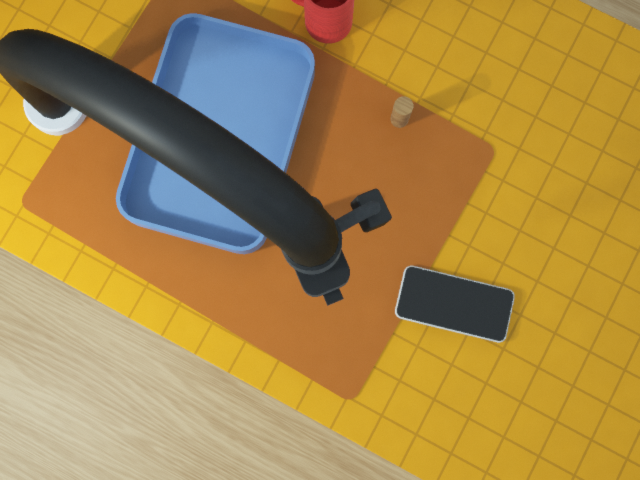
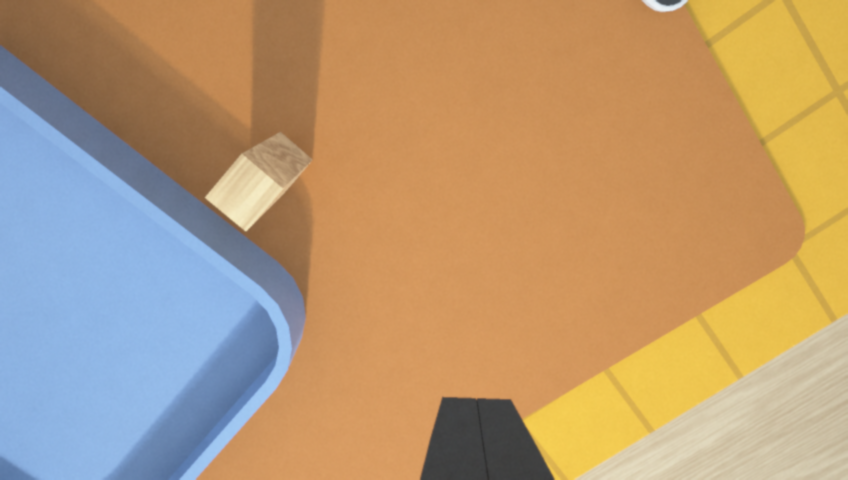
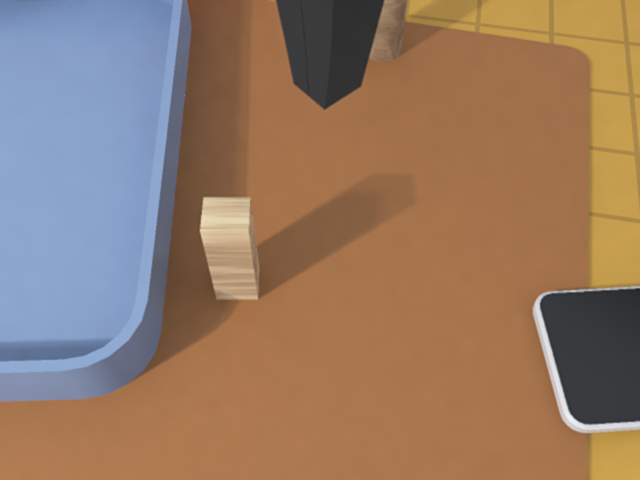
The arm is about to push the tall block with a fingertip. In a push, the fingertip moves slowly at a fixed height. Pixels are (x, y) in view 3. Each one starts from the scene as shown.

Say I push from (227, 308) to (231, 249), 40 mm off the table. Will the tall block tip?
Yes

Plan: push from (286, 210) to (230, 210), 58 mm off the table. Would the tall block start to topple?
Yes
